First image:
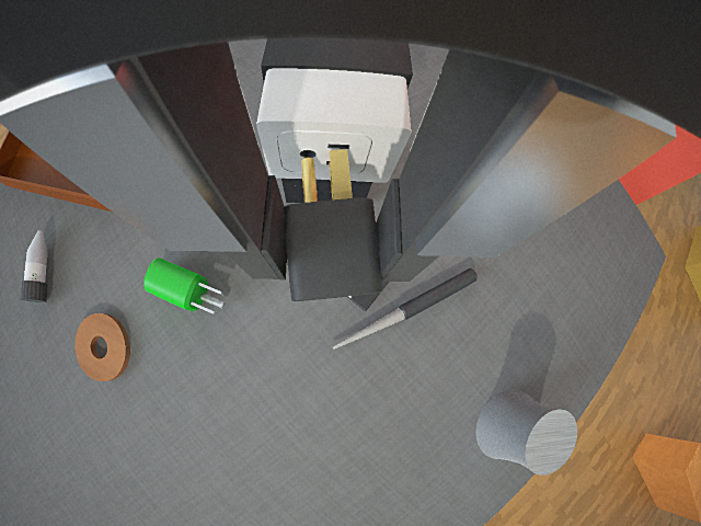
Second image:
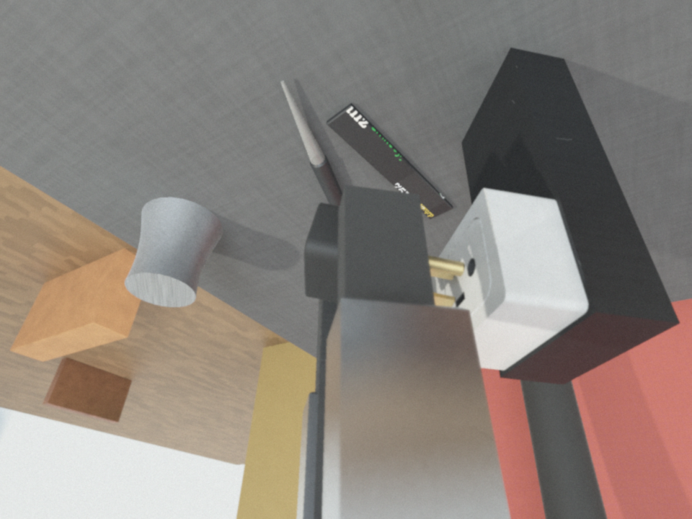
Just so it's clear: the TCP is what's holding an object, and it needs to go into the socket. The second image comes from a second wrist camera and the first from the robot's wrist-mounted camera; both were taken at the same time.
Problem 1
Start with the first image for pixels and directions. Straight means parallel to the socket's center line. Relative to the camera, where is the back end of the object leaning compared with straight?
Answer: Away from the camera

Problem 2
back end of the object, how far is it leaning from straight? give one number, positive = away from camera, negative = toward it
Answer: +9°

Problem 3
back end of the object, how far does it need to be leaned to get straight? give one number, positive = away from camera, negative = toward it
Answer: -9°

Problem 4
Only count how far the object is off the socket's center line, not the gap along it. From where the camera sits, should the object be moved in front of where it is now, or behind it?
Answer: behind

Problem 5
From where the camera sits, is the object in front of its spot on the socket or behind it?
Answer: in front

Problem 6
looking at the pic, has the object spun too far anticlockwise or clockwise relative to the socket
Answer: anticlockwise

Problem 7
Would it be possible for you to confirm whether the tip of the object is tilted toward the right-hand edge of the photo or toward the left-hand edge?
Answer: It is tilted toward the left-hand edge.

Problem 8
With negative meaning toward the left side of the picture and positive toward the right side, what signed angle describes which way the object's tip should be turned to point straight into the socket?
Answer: +7°
